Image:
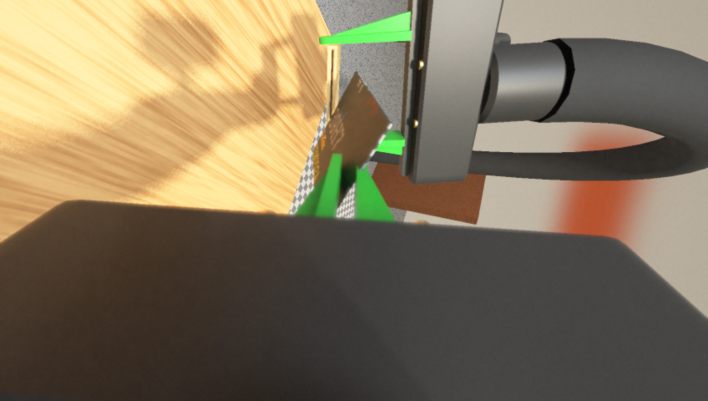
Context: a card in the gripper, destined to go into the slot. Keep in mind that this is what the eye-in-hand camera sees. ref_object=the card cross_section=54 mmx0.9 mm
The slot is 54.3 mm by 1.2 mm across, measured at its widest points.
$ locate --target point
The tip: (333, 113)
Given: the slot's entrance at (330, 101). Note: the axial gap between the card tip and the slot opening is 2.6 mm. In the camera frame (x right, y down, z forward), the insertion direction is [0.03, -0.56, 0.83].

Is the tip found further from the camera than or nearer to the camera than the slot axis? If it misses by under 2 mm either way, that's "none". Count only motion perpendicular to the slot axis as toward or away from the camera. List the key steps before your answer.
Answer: Tip at (333, 113), slot at (330, 101)
Gap along the axis ≈ 2.6 mm
Pushed straight in, it lands at (333, 112)
Its miss has a component of 9.6 px further from the camera
Scale that way ≈ 1.67 px/mm
Offset = 9.6 / 1.67 = 5.7 mm
Answer: further
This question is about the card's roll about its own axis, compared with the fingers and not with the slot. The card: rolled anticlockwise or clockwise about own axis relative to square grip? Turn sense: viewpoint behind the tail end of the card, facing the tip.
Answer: clockwise
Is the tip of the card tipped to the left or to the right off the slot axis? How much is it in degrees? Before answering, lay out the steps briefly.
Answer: Tip at (333, 113)
50 mm back along its center line: (340, 148)
If it were straight, that would be at (325, 147)
The difference has a component of 14.7 px to the right
At about 2.2 px/mm, that's 14.7 / 2.2 = 6.7 mm
Its tail end leans asin(6.7 / 50) = 8° that way, so its tip points to the left
Answer: left, 8 degrees
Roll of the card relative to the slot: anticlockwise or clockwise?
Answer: clockwise
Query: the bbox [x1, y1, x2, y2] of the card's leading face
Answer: [314, 72, 355, 149]
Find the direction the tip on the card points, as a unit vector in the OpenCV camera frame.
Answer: [-0.11, -0.56, 0.82]
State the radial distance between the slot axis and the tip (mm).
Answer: 6.7 mm
